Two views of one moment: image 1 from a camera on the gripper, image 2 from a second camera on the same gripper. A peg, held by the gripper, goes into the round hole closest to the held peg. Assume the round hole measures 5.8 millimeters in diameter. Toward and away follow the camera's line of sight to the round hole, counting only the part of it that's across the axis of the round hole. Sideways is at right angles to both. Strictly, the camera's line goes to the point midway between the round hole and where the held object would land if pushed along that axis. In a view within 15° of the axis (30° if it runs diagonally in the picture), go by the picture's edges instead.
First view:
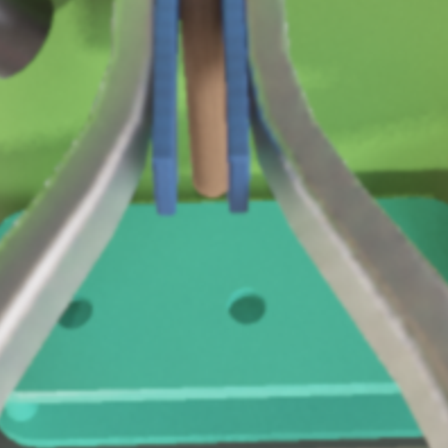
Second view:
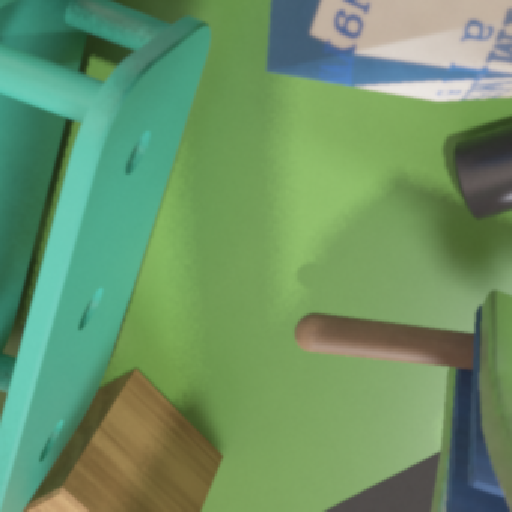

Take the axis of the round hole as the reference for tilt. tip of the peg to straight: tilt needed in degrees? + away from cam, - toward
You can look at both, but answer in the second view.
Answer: +9°
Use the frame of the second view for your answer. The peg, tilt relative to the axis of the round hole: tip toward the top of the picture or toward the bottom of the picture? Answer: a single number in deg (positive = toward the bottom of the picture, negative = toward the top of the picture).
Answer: 11
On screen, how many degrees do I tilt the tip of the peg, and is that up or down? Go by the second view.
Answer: 11°, up
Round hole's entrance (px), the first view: (246, 306)
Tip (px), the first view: (212, 190)
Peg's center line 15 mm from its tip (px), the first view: (207, 102)
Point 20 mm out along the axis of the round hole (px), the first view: (248, 237)
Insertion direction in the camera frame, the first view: [0.00, 0.69, 0.73]
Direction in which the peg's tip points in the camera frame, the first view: [0.04, 0.84, 0.53]
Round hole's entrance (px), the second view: (90, 308)
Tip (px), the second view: (295, 329)
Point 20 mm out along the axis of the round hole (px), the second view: (233, 356)
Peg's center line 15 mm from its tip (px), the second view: (395, 341)
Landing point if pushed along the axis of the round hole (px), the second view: (111, 266)
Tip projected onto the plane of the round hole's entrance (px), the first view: (214, 285)
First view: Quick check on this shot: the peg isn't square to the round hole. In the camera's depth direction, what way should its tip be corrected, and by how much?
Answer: Away from the camera, 14°
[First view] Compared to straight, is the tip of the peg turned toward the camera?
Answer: Yes
